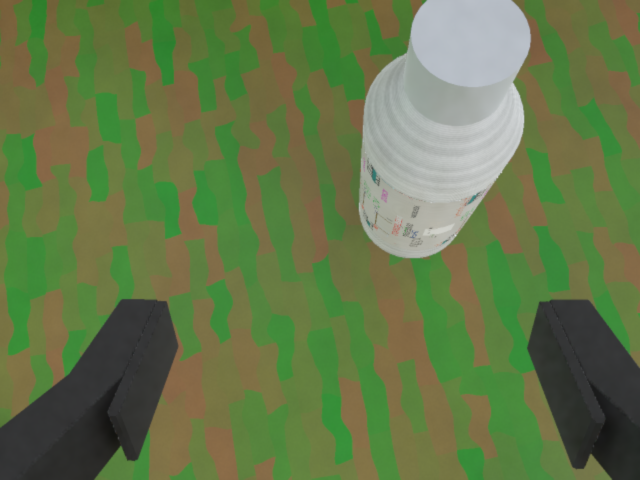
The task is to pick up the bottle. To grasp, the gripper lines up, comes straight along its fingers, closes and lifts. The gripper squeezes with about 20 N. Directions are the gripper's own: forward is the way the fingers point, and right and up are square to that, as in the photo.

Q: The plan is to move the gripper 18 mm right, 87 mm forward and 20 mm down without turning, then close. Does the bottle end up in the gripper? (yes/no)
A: no

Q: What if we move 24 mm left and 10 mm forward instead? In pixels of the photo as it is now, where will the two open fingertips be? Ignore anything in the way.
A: [74, 289] and [396, 289]

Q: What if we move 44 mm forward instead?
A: [220, 204] and [481, 201]
